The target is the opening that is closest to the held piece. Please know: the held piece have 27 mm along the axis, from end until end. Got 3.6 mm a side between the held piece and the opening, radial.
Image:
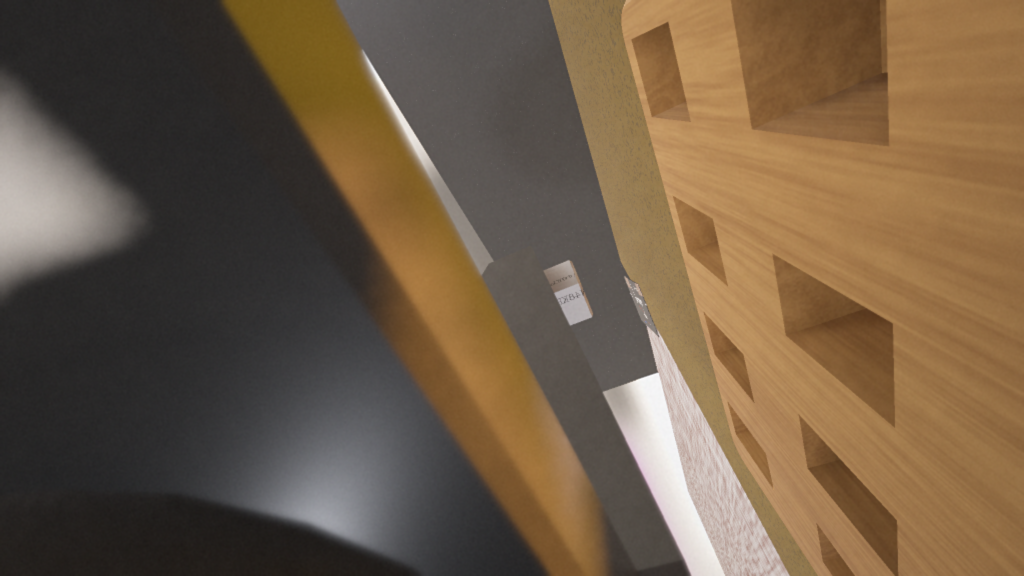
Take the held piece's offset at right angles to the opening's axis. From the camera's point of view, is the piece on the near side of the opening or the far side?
The near side.
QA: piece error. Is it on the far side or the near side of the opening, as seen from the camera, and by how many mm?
Near side, 1.1 mm
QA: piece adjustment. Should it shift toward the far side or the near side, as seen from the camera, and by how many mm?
Far side, 1.1 mm
